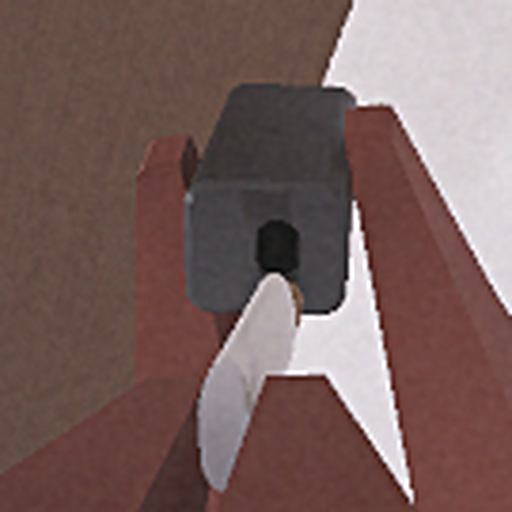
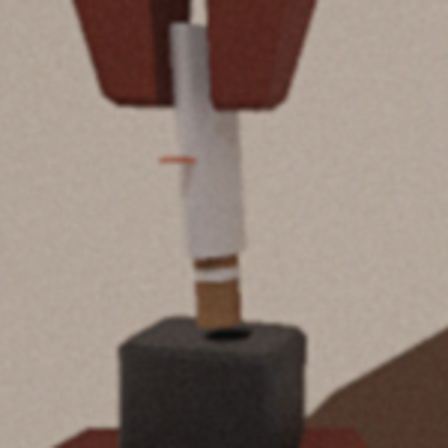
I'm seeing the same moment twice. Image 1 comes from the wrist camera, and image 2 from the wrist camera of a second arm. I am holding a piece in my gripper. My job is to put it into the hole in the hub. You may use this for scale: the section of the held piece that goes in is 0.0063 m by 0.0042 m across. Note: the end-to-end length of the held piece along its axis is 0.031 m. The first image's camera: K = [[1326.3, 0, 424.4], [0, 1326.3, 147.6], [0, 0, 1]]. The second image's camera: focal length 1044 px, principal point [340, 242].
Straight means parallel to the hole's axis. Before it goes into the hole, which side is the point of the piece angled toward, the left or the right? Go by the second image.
It's angled toward the right.
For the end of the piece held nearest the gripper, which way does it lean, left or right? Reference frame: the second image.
left
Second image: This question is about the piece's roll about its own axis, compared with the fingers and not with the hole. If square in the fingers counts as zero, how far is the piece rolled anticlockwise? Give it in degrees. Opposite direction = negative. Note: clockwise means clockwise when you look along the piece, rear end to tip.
-5
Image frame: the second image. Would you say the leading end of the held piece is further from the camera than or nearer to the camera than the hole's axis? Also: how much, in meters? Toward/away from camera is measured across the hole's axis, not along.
nearer, 0.006 m
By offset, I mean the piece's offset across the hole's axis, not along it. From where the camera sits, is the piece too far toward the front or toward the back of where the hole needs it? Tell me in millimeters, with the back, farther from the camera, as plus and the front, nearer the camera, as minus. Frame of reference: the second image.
-6 mm
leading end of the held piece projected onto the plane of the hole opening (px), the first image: [286, 296]
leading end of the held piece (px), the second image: [219, 323]
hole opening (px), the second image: [227, 334]
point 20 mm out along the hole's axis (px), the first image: [261, 327]
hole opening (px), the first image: [277, 250]
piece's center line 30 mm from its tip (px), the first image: [227, 419]
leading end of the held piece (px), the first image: [284, 306]
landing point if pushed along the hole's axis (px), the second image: [219, 346]
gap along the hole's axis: 0.003 m
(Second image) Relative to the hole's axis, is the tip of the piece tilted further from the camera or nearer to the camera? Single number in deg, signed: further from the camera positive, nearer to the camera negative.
-6
